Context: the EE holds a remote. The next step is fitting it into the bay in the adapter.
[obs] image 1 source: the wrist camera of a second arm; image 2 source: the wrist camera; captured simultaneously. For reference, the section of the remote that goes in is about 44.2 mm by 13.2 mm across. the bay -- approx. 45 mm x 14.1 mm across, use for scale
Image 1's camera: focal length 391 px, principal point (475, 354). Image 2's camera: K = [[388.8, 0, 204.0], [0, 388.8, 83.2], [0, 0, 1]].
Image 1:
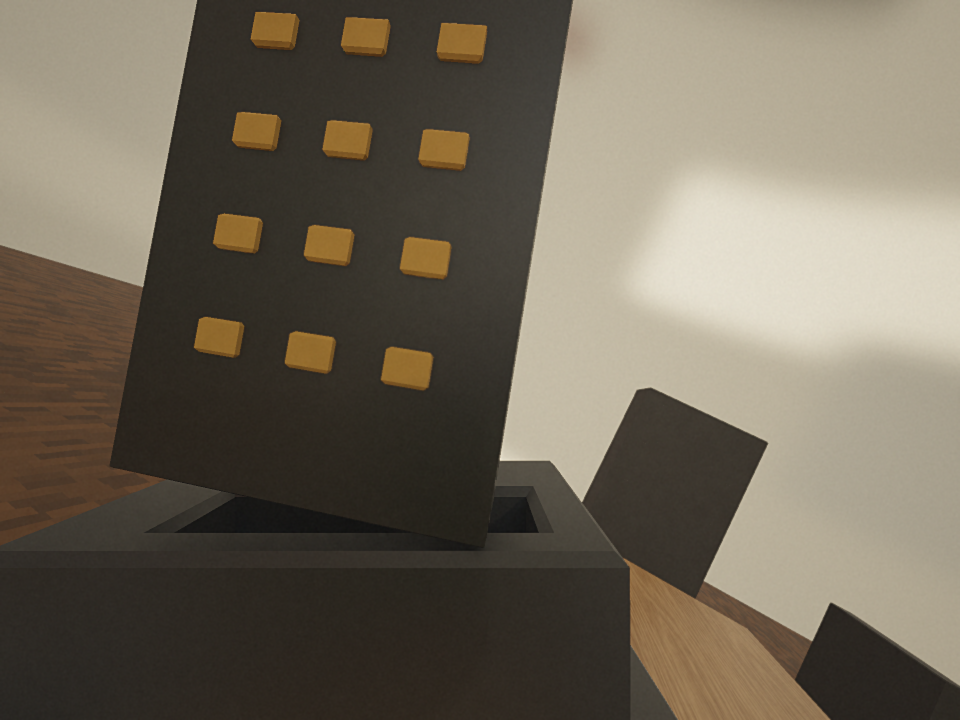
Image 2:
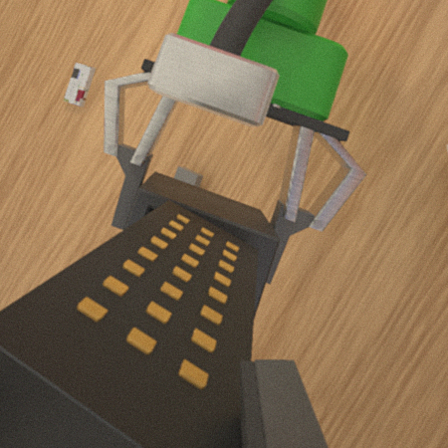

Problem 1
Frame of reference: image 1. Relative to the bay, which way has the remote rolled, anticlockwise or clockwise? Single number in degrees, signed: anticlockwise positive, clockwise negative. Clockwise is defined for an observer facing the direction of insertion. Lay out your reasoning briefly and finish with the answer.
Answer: Across its leading end, its midline runs from (160, 455) to (488, 524)
Matched to the bay, that would run from (143, 459) to (489, 516)
So it's rolled about 6° clockwise
=> -6

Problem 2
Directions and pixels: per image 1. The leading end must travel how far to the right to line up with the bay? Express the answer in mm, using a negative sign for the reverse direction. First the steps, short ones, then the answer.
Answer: Leading end at (316, 488), bay at (368, 505)
Gap along the axis ≈ 3.8 mm
Pushed straight in, it lands at (316, 518)
Its miss has a component of 52.2 px to the left
Scale that way ≈ 8.09 px/mm
Offset = 52.2 / 8.09 = 6.5 mm
=> 6.5

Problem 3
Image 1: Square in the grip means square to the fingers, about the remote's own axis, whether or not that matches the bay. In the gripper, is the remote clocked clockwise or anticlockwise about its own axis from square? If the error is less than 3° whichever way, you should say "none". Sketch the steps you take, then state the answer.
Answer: Across its leading end, its midline runs from (160, 455) to (488, 524)
Square in the fingers, that would run from (96, 479) to (478, 494)
So it's rolled about 26° clockwise
=> Clockwise

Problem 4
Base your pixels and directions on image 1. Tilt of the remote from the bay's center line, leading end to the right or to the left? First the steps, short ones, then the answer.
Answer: Leading end at (316, 488)
50 mm back along its center line: (382, 103)
If it were straight, that would be at (317, 93)
The difference has a component of 66.1 px to the right
At about 8.34 px/mm, that's 66.1 / 8.34 = 7.9 mm
Its back end leans asin(7.9 / 50) = 9° that way, so its leading end points to the left
=> Left

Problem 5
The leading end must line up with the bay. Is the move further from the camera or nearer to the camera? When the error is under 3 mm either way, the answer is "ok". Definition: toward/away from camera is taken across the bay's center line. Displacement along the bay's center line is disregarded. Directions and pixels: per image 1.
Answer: ok

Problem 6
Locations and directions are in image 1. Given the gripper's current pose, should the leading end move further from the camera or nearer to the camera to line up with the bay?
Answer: Further
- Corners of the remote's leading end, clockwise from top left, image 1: (109, 467), (201, 446), (492, 505), (484, 549)
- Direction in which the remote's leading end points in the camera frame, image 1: [-0.16, 0.99, -0.03]
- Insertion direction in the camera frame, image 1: [0.00, 1.00, -0.01]
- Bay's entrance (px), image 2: (191, 240)
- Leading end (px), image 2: (206, 237)
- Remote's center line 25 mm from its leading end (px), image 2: (196, 254)
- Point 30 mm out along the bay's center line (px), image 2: (189, 264)
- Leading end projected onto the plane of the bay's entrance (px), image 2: (205, 235)
